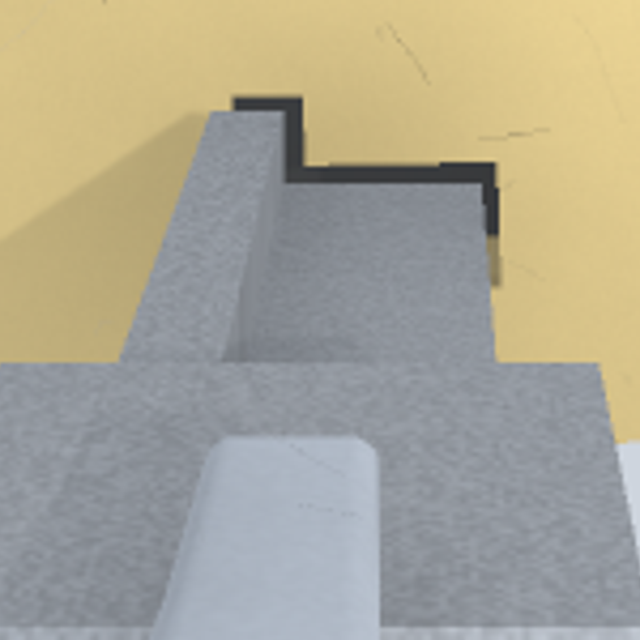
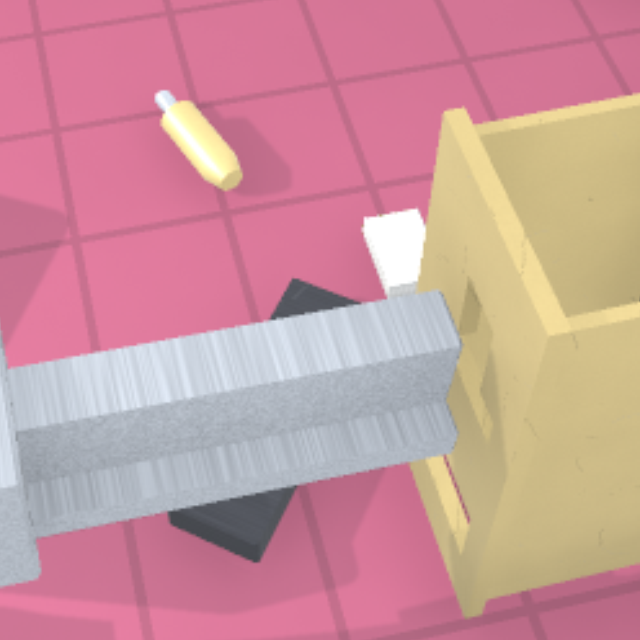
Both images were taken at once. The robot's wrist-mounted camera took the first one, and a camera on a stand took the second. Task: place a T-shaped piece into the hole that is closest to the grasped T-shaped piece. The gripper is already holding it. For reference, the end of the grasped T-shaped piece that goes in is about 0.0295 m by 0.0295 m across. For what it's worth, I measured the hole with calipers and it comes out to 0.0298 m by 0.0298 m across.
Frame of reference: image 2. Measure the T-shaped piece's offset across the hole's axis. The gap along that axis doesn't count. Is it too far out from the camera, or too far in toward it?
Too far out from the camera, 2 mm.
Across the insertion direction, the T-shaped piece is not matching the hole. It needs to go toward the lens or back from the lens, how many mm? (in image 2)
Toward the lens, 2 mm.
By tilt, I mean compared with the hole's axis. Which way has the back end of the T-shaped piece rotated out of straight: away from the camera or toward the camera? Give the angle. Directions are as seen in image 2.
Toward the camera, 2°
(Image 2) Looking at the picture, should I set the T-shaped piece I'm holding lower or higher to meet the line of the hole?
higher
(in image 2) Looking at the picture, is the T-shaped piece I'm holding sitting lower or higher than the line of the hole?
lower
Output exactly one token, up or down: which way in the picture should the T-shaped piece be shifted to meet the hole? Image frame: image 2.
up
